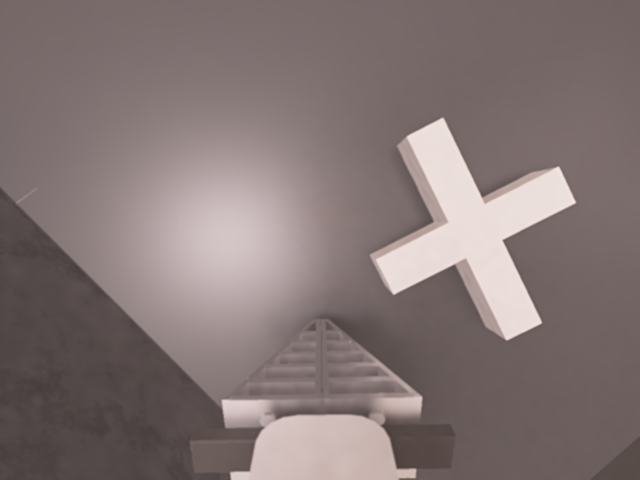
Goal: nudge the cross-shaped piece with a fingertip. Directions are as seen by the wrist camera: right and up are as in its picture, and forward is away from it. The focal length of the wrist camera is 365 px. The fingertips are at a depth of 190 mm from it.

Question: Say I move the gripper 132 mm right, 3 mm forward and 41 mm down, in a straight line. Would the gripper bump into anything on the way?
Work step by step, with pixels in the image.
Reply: Path of the gripper's tip: (321, 330) to (571, 406)
Height above the table: 7 mm to 7 mm
Nothing is in the way.
Answer: No
